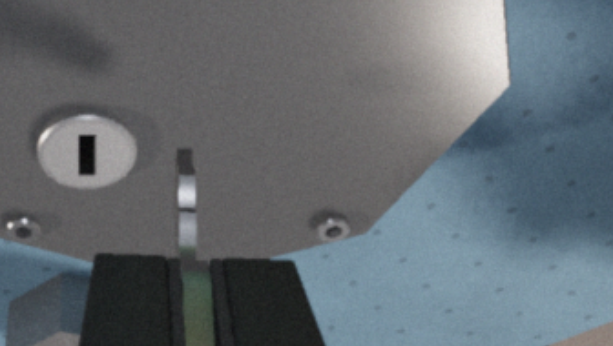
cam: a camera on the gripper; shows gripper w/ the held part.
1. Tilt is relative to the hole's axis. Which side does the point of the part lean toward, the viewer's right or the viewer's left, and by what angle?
The viewer's right, 5°
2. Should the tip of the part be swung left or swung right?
It should be swung left.
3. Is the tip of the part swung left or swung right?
It's swung right.
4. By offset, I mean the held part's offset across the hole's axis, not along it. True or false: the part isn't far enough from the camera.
True
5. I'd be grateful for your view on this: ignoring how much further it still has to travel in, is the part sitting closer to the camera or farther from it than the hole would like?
closer
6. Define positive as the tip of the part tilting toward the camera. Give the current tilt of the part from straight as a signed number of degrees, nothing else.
10
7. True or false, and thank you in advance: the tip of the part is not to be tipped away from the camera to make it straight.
False
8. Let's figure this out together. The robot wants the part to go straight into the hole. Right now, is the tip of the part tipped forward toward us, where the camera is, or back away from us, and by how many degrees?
Forward toward us, 10 degrees.
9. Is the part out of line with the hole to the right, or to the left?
right
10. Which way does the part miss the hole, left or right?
right
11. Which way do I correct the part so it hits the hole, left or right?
left
